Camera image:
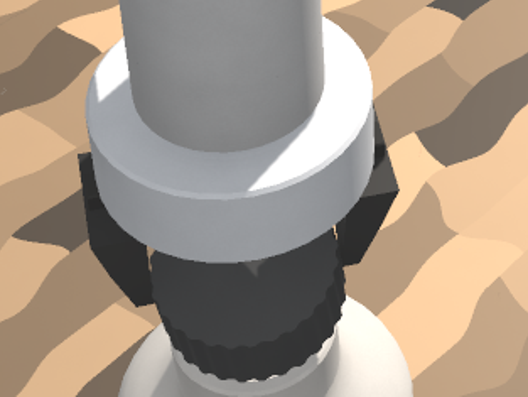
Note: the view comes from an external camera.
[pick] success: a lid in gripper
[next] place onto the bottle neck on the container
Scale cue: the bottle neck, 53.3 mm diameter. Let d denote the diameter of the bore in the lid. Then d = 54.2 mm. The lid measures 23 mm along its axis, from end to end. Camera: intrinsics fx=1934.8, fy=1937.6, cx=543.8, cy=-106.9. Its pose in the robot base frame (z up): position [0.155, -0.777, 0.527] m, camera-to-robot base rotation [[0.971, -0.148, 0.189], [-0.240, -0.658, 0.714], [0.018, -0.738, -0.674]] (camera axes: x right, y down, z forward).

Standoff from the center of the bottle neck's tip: 13.5 mm
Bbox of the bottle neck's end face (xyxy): [172, 258, 333, 391]
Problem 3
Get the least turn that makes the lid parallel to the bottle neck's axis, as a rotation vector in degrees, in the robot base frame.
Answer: [-8, 4, 0]
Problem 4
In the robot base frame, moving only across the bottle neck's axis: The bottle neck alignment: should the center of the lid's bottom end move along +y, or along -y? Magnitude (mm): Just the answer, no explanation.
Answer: -y, 0.2 mm
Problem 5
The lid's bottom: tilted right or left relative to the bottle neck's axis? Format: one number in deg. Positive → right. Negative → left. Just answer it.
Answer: 4.3
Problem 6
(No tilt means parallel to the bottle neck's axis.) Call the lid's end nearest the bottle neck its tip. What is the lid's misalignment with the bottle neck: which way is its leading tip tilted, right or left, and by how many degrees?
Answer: Right, 4.3 degrees
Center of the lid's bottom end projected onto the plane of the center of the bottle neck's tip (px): (257, 321)
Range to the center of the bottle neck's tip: 64.0 cm
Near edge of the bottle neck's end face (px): (262, 390)
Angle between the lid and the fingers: 12.3°
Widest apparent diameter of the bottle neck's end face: 162 px
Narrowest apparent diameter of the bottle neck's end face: 131 px
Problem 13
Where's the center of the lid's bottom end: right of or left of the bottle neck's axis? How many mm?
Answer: Right, 1.5 mm
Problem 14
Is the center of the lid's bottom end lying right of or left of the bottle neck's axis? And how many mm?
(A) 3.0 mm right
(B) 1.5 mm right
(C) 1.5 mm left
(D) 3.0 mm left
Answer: B
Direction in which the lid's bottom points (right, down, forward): [0.02, 0.63, 0.78]
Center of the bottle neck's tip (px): (253, 322)
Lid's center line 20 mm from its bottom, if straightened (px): (248, 257)
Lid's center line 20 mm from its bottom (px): (245, 265)
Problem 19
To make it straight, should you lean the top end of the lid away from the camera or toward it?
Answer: away
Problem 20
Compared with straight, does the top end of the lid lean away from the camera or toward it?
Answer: toward
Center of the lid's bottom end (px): (254, 296)
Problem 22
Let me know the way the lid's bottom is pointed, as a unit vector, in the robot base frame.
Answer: [0.08, 0.13, -0.99]
